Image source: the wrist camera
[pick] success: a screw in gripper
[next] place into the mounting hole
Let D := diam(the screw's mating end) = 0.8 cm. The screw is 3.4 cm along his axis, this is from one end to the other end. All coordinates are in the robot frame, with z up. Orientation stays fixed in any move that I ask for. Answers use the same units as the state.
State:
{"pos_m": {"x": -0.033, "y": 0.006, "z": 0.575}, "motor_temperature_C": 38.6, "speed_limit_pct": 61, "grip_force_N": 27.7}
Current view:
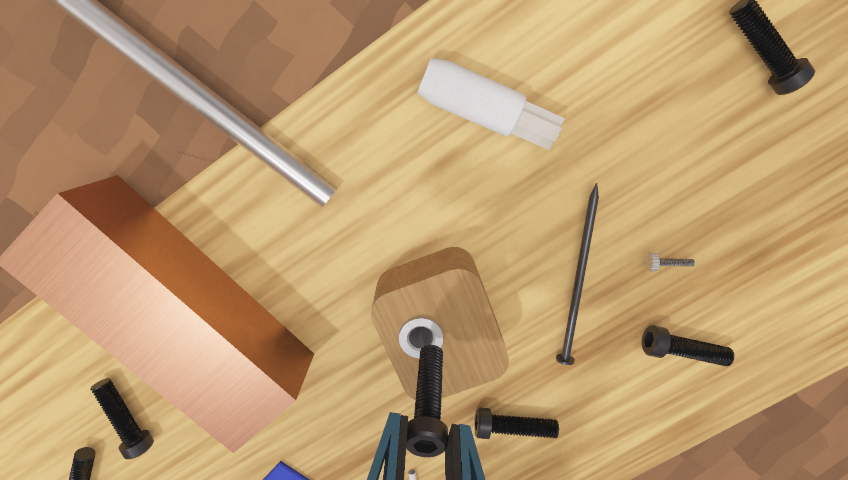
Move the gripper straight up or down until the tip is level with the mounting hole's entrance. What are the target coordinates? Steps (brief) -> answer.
Now at {"x": -0.033, "y": 0.006, "z": 0.575}
Move by {"x": 0.000, "y": 0.000, "z": -0.011}
x: -0.033 + 0.000 = -0.033
y: 0.006 + 0.000 = 0.006
z: 0.575 - 0.011 = 0.564
Final answer: {"x": -0.033, "y": 0.006, "z": 0.564}
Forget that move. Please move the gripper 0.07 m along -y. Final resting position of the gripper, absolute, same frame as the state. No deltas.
{"x": -0.033, "y": -0.064, "z": 0.575}
